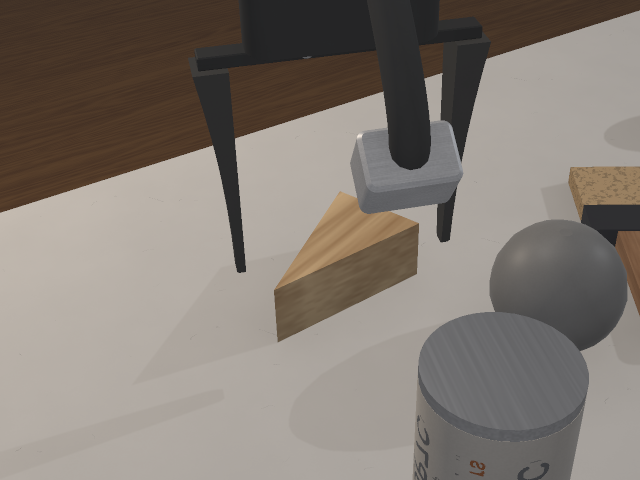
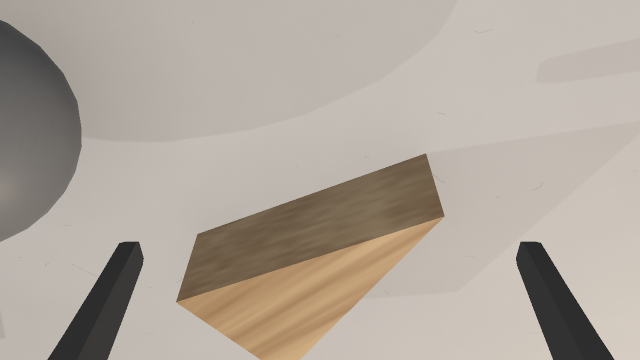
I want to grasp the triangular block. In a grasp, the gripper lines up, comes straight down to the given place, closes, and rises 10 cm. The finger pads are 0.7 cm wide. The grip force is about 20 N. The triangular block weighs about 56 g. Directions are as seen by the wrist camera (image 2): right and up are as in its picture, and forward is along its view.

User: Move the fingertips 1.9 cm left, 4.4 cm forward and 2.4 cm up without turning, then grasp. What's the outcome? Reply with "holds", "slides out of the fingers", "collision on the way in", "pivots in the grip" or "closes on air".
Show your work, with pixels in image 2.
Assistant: Open fingertips: [130, 163] and [414, 162]
Their height above the table: 0.9 cm
Way in: a finger hits the triangular block at [437, 219].
Answer: collision on the way in
